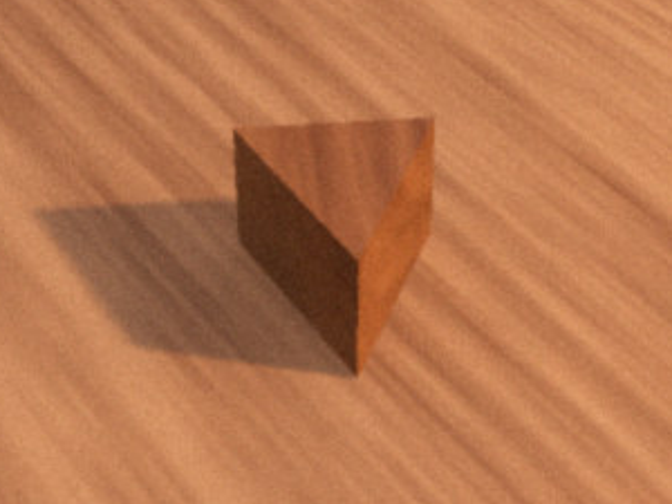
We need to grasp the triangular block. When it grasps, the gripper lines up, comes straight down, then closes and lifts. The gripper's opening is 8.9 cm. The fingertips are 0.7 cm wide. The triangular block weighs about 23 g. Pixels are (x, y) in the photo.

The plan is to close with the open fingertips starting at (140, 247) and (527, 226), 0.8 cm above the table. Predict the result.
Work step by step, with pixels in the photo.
Way in: clear.
The fingers overlap it by 2.3 cm from their tips.
Width at the pads: 3.9 cm
Once gripped, the pads press on it about 25° from head-on.
Weight: about 23 g
Center of mass: (342, 224), 0.6 cm horizontally from the middle of where it's gripped
The pads can hold that.
Answer: It's held firmly, and lifts cleanly.
